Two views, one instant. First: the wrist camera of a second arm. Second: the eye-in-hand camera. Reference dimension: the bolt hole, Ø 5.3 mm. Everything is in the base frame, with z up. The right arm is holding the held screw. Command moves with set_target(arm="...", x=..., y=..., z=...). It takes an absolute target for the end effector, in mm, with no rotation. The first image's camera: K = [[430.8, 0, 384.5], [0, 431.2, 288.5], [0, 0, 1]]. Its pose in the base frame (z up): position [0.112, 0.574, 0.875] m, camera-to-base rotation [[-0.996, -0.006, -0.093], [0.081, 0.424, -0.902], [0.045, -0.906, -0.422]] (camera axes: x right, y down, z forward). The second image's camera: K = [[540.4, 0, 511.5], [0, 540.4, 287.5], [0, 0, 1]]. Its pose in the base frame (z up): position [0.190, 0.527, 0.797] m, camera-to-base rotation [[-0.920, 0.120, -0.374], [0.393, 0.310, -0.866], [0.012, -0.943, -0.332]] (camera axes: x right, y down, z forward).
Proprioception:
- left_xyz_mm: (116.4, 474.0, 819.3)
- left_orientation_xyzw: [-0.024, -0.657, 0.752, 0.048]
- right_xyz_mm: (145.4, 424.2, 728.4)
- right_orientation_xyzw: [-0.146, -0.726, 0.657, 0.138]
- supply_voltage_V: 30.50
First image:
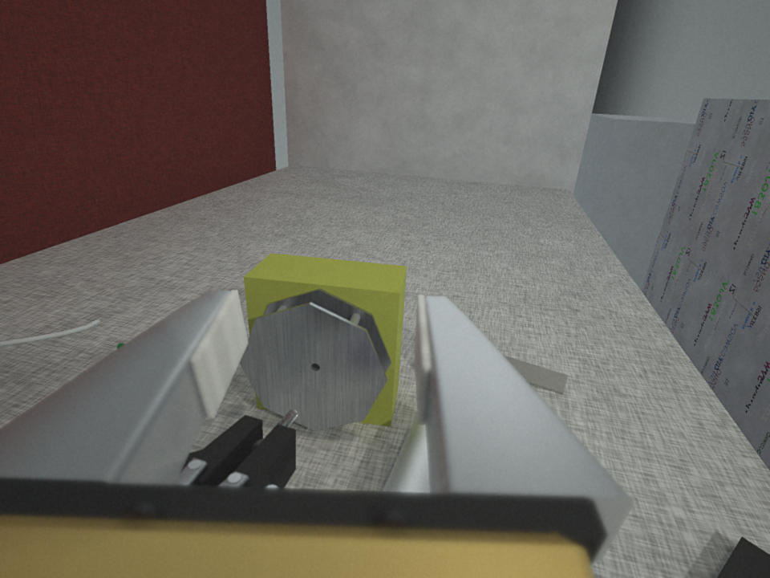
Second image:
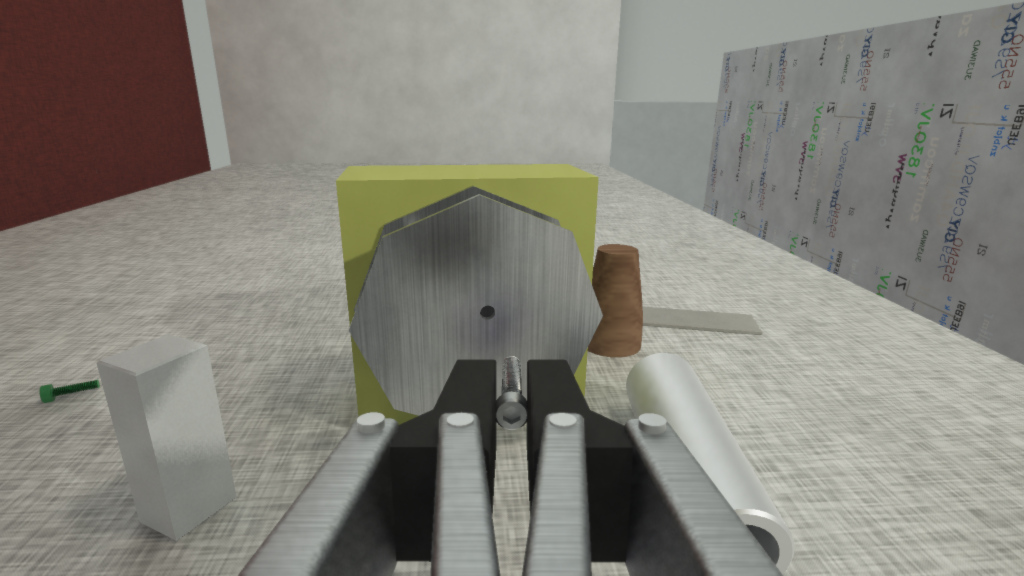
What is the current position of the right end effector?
(145.4, 424.2, 728.4)
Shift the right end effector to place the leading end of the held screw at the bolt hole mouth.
set_target(arm="right", x=137.4, y=384.2, z=727.4)
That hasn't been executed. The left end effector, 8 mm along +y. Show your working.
Now at (116.4, 474.0, 819.3)
Move by (0.0, 8.0, 0.0)
x: 116.4 + 0.0 = 116.4
y: 474.0 + 8.0 = 482.0
z: 819.3 + 0.0 = 819.3
=> set_target(arm="left", x=116.4, y=482.0, z=819.3)
